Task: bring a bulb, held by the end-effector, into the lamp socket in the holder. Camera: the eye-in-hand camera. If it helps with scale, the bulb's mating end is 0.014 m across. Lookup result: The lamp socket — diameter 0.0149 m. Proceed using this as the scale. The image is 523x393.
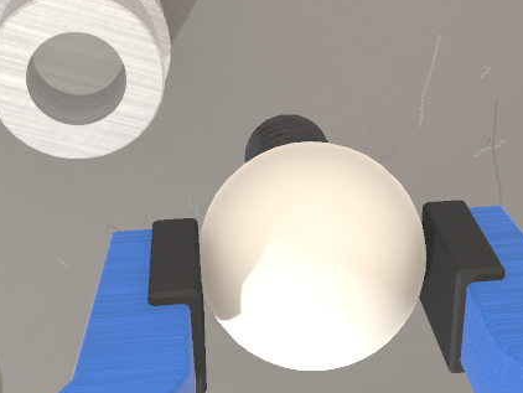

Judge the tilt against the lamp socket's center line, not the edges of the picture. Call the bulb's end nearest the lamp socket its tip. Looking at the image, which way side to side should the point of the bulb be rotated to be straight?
Left
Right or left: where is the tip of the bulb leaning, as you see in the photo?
right
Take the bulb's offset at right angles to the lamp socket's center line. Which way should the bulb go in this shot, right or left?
It should go left.
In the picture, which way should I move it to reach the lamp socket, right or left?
left
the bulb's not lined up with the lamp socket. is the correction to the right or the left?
to the left
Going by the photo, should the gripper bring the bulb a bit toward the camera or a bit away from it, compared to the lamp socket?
A bit toward the camera, 19.3 mm.
